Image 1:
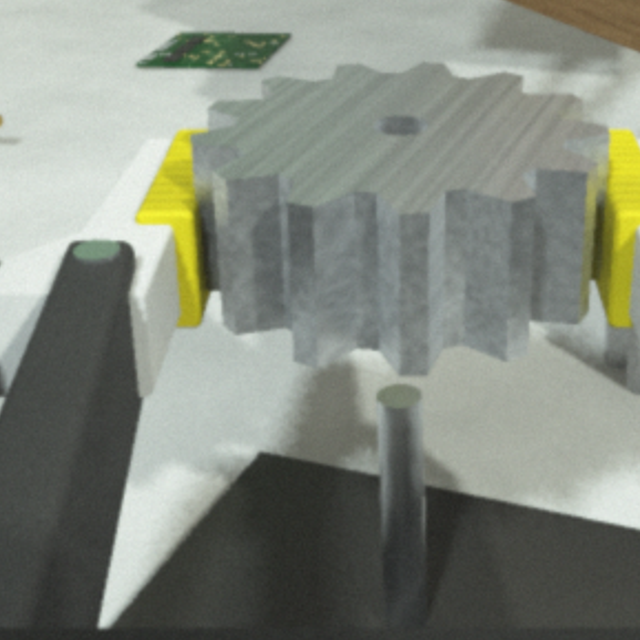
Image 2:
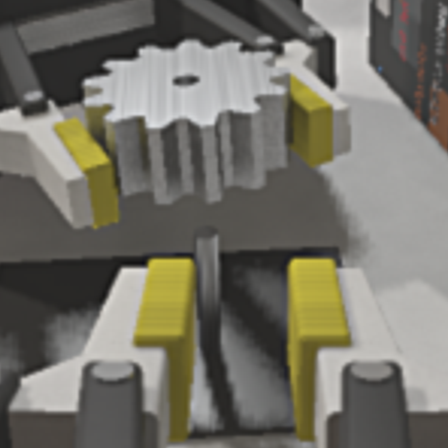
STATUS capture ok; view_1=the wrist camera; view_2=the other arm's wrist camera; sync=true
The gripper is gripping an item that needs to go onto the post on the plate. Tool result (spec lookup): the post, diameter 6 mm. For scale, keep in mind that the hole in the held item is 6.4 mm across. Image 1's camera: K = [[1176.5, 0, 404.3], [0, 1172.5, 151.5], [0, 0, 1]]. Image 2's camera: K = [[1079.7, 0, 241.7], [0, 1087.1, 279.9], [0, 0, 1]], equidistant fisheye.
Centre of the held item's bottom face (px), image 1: (400, 267)
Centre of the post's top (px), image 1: (399, 395)
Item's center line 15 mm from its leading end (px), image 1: (400, 153)
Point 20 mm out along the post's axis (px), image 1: (394, 256)
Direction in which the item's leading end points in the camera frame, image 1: [0.00, 0.92, 0.38]
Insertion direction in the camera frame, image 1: [0.03, 0.94, 0.33]
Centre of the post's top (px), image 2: (205, 232)
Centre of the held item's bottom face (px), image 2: (192, 152)
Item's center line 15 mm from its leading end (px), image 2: (187, 94)
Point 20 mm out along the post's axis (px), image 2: (202, 161)
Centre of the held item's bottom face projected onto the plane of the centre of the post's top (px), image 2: (195, 224)
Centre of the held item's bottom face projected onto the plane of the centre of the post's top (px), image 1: (404, 413)
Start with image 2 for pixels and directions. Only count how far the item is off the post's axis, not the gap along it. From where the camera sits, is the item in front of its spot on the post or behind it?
behind
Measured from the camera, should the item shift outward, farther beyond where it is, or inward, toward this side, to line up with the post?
Inward
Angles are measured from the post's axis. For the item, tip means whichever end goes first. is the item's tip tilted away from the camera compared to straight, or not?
no
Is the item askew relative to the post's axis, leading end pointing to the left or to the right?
Right
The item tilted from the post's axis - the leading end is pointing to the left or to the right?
Right
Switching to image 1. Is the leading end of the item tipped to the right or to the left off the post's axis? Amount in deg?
Left, 1°
